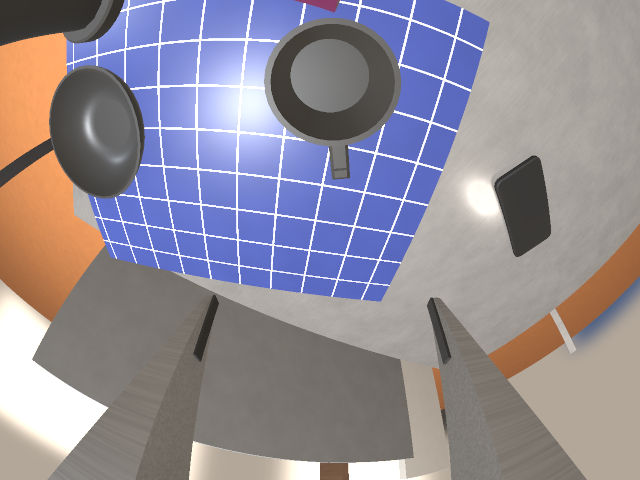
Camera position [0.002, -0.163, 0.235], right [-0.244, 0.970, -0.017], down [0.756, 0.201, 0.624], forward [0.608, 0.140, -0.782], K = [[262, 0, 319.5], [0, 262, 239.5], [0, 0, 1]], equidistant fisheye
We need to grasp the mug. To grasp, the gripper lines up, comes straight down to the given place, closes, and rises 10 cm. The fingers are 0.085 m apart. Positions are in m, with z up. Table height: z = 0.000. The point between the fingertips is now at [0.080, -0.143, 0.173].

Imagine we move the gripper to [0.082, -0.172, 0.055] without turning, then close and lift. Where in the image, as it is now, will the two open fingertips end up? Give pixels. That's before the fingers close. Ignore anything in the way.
[231, 169] and [343, 167]

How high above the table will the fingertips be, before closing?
0.055 m

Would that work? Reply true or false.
false
